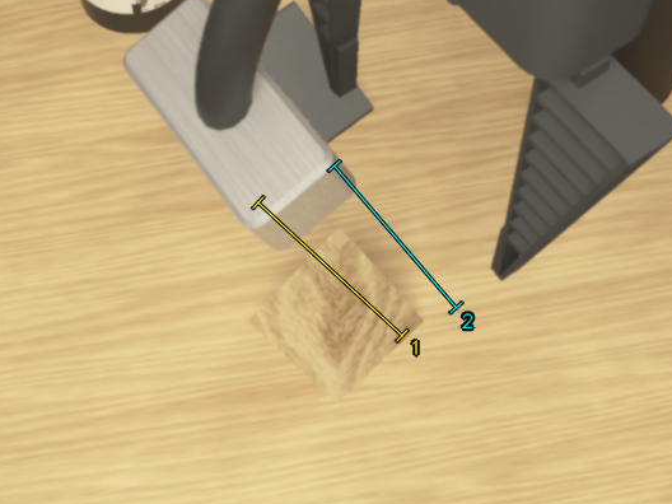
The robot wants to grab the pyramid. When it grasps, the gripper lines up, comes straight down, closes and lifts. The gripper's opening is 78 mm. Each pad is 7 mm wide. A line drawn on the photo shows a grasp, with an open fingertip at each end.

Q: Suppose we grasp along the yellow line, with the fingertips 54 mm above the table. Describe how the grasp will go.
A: It's held firmly, and lifts cleanly.
